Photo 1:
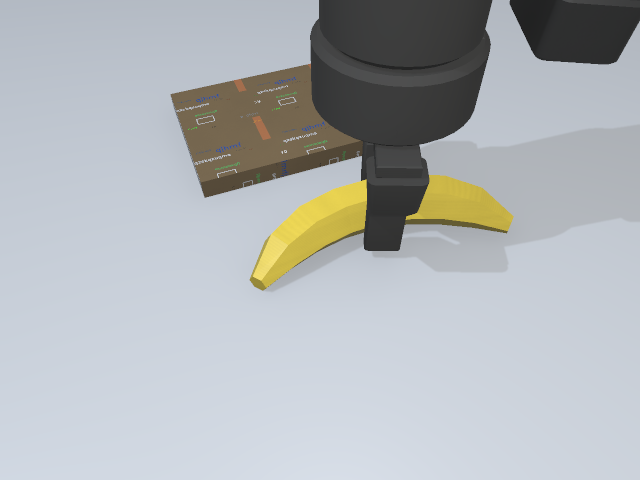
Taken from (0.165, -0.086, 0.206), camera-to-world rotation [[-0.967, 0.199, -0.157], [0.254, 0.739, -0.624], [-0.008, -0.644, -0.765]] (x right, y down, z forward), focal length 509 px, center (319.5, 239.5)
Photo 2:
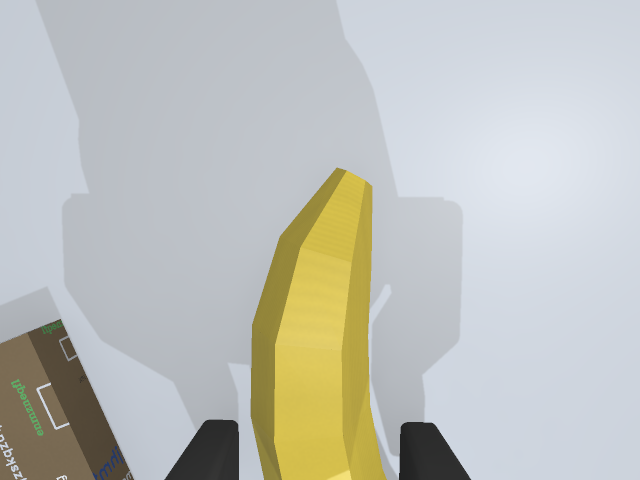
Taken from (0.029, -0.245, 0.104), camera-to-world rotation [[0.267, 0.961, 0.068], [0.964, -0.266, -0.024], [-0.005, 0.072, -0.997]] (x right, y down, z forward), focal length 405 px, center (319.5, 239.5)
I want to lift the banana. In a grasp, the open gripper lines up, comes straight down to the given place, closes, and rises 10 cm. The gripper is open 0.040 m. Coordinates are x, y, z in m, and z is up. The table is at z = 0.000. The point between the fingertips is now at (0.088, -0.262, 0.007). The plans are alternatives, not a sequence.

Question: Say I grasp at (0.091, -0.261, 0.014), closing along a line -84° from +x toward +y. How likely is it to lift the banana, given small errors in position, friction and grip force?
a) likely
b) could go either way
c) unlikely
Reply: b

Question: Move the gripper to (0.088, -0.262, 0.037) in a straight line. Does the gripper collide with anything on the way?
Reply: No

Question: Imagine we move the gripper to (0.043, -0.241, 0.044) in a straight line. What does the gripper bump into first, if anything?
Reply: Nothing

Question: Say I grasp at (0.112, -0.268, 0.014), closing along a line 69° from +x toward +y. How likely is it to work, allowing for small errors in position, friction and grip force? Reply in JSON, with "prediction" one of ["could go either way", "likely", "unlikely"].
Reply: {"prediction": "unlikely"}

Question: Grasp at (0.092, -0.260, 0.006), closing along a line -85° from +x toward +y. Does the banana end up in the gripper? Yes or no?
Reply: Yes

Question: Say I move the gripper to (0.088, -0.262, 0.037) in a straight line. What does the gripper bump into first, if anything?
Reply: Nothing

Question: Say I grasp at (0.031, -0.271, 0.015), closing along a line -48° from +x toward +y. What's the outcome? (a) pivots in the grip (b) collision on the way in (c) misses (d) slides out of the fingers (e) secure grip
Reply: c
